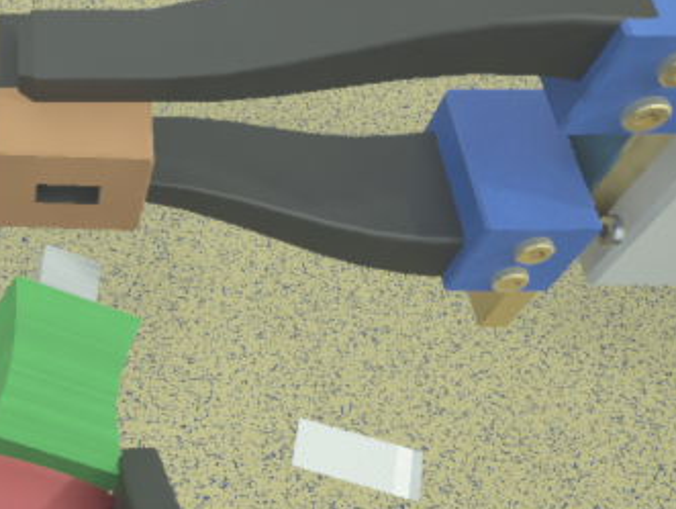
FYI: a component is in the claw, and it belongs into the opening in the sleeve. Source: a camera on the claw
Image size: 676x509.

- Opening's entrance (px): (67, 194)
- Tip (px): (69, 260)
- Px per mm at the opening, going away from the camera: 4.5
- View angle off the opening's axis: 53°
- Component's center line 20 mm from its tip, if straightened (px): (69, 401)
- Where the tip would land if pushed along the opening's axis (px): (69, 188)
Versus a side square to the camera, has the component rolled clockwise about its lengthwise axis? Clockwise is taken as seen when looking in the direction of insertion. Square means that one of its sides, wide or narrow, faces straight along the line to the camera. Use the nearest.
Yes
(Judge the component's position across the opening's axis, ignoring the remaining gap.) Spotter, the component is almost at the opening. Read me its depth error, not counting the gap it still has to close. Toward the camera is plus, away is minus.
+1.4 mm
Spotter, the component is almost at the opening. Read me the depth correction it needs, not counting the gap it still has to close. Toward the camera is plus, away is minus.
-1.4 mm
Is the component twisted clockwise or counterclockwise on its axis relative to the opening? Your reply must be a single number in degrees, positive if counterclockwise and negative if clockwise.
-18
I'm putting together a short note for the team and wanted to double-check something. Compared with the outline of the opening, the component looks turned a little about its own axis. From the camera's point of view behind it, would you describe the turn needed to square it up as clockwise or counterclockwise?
Counterclockwise
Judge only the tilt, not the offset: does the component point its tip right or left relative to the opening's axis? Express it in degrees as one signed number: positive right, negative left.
7
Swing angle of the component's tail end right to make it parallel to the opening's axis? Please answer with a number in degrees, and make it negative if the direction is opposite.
7
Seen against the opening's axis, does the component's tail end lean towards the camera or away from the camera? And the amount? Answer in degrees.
5° towards
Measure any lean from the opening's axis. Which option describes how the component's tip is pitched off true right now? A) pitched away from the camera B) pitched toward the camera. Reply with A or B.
A
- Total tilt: 9°
